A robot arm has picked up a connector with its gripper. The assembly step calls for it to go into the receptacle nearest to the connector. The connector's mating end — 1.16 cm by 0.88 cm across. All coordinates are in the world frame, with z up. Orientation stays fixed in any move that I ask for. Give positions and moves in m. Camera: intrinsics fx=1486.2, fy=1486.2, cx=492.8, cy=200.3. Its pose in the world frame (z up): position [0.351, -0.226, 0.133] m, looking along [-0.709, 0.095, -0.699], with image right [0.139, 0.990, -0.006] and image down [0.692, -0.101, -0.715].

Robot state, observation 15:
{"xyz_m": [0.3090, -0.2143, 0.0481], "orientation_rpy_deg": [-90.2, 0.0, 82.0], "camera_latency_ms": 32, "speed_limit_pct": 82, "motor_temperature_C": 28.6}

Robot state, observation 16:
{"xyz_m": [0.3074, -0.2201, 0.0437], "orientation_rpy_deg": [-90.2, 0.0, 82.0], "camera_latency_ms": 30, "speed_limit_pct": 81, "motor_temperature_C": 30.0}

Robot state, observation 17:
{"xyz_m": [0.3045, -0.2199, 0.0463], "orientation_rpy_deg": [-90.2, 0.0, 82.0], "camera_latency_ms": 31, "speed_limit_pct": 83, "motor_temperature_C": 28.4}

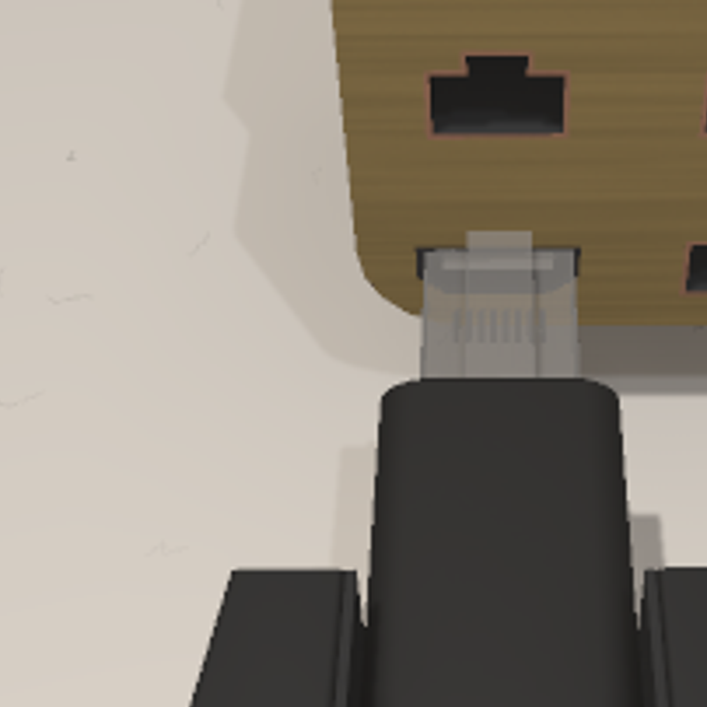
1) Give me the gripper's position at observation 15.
[0.3090, -0.2143, 0.0481]

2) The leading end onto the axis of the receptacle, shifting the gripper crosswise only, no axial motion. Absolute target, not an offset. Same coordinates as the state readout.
[0.3045, -0.2200, 0.0464]
